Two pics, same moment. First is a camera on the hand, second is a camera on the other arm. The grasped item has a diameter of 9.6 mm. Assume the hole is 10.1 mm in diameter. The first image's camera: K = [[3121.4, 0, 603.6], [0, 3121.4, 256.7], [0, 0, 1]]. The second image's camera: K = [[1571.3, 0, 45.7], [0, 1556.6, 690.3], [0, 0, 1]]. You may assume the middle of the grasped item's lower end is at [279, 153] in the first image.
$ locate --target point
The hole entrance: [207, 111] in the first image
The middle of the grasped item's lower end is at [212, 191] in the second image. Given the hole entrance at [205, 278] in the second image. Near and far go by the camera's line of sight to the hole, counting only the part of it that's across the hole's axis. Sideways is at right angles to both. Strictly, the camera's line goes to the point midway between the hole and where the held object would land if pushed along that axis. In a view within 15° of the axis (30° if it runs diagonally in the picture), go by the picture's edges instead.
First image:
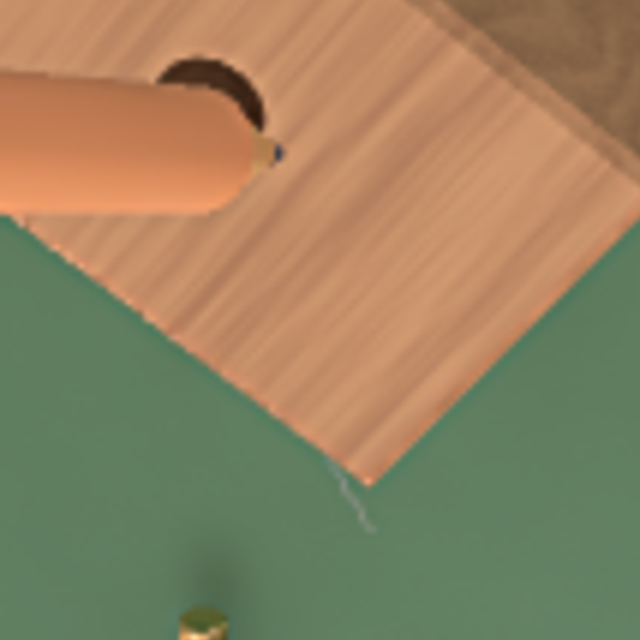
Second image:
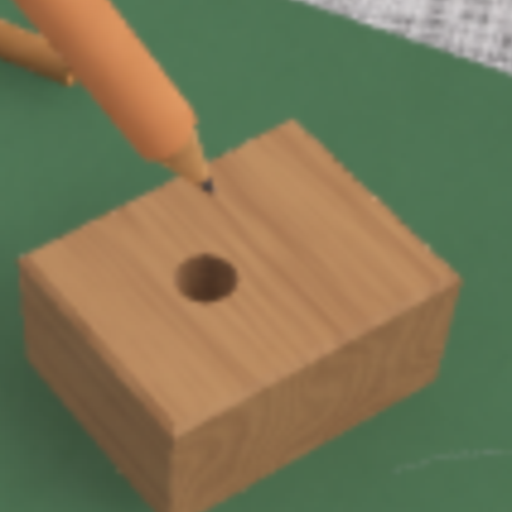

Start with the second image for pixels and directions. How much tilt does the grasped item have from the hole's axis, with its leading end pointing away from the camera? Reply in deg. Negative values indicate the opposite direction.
5
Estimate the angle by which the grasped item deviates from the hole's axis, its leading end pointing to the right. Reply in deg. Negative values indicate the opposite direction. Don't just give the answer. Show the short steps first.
Leading end at [212, 191]
30 mm back along its center line: [109, 61]
If it were straight, that would be at [221, 28]
The difference has a component of 110.8 px to the left
At about 7.27 px/mm, that's 110.8 / 7.27 = 15.2 mm
Its tail end leans asin(15.2 / 30) = 30° that way, so its leading end points to the right
=> 30
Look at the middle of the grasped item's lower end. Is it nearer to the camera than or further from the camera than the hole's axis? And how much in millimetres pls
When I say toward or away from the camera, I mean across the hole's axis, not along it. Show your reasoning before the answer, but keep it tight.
The second image: leading end at [212, 191], hole at [205, 278]
The first image: leading end at [279, 153], hole at [207, 111]
Let g be the gap along the axis, d the offset away from the second image's camera, and s the offset to the right in the second image
s ≈ 0.2 mm
In the second image it looks 13.0 mm out along the axis: 0.68 g + 0.74 d = 13.0
In the first image it looks -0.1 mm out along the axis: 0.55 g - 0.59 d + 0.59 s = -0.1
Solving: g = 9.3 mm, d = 9.0 mm
=> further, 9.0 mm
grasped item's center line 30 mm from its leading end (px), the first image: [93, 144]
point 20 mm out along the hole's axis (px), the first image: [133, 231]
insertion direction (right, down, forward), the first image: [0.18, -0.51, 0.84]
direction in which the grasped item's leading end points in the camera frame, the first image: [0.34, -0.01, 0.94]
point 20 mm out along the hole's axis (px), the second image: [211, 182]
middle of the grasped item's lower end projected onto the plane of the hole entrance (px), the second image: [209, 235]
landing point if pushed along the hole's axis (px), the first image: [309, 99]
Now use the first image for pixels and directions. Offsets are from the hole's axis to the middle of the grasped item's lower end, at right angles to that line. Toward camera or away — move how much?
6.1 mm away from the camera.
